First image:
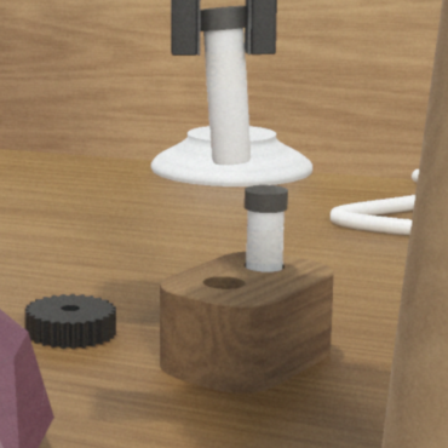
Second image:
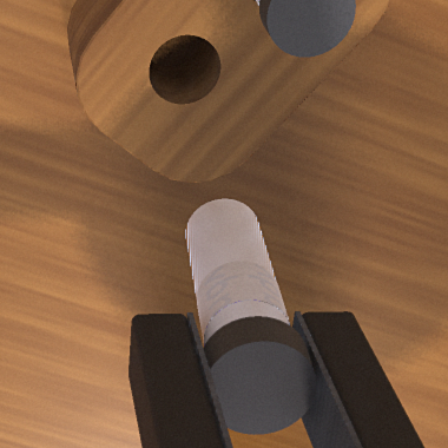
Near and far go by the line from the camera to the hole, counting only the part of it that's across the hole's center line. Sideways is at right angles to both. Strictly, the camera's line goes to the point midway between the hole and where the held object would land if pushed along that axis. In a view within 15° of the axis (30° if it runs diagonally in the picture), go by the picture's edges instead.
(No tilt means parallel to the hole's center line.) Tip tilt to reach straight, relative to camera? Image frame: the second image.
4.3° toward the camera.
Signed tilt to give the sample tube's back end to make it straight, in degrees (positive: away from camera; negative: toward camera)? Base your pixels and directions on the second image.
+4.3°
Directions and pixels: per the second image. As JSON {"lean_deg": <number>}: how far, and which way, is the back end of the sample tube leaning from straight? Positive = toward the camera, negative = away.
{"lean_deg": 4.3}
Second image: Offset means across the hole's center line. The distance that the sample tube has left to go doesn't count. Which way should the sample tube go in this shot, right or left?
It should go right.
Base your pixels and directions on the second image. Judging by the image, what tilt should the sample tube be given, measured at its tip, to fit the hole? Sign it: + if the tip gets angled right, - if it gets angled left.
-2.8°
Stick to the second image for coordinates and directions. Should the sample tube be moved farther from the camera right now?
No
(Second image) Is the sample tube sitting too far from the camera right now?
Yes
